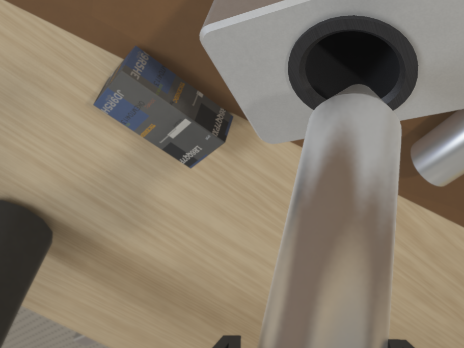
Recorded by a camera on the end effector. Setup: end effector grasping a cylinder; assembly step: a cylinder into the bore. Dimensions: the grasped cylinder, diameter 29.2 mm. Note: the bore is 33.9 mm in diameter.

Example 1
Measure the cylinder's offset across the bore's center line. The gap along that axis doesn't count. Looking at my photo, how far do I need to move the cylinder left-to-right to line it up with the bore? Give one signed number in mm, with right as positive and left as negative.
-3.6 mm
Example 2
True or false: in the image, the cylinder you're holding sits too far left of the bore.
False
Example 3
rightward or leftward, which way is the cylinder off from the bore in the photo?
rightward
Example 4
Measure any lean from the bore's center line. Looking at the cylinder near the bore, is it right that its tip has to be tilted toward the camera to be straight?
Yes
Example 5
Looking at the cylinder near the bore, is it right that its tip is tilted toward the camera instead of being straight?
No
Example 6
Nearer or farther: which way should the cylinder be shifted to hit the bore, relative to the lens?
Farther
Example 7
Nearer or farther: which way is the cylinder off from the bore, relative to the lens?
Nearer
